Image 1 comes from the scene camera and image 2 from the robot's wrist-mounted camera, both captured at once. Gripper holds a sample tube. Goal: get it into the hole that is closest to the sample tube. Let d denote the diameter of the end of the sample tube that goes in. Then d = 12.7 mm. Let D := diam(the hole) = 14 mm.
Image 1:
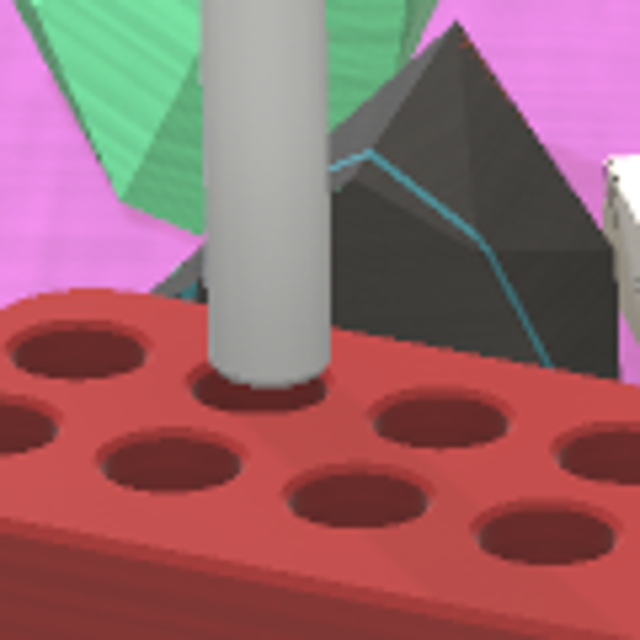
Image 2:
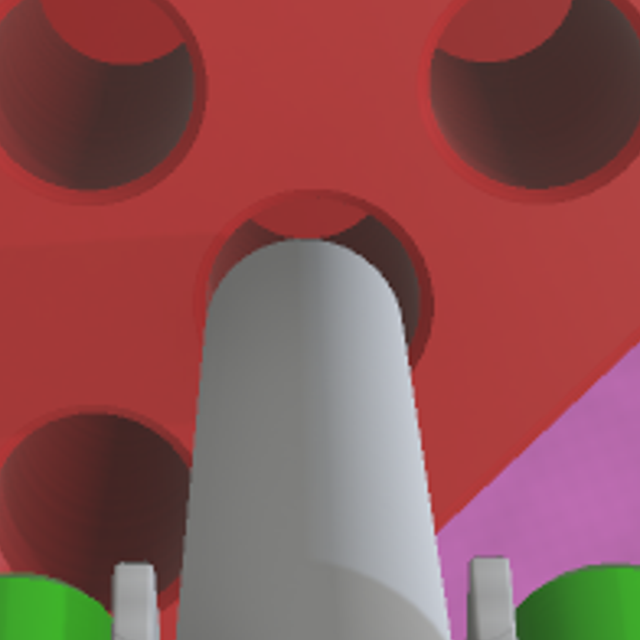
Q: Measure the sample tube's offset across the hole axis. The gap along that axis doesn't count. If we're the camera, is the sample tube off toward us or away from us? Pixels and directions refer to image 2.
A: away from us

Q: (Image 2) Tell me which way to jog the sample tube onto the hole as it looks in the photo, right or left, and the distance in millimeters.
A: Right, 1 millimeter

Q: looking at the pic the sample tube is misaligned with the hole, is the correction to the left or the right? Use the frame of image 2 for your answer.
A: to the right

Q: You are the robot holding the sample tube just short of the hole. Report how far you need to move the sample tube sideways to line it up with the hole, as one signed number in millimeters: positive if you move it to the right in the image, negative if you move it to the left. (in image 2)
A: +1 mm
